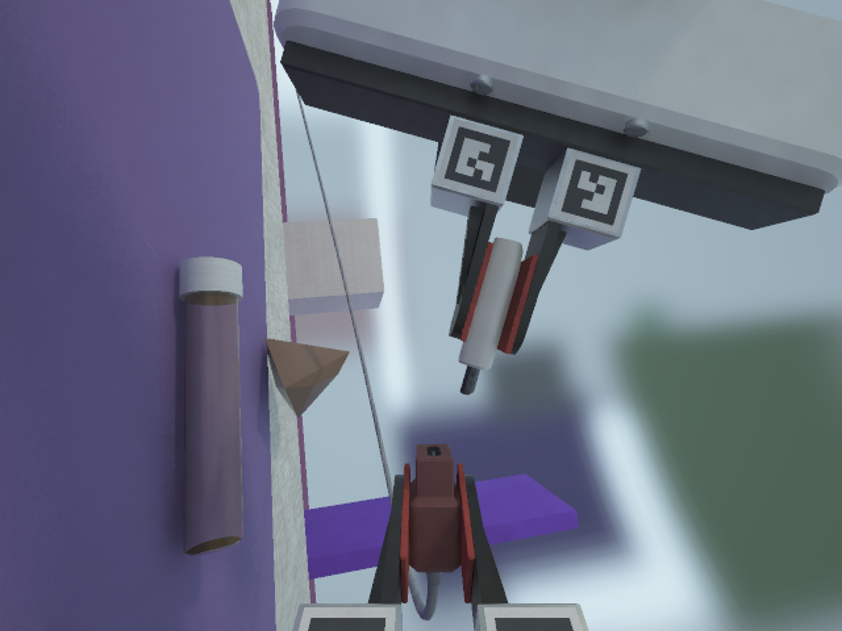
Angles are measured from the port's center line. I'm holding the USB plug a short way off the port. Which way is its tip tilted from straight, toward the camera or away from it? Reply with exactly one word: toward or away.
away
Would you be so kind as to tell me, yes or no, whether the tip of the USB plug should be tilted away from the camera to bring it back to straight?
No
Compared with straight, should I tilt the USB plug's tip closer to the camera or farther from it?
Closer to the camera.
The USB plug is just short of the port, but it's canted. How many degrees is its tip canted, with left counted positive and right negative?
+16°
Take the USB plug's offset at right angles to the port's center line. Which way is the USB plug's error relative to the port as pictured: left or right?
Right
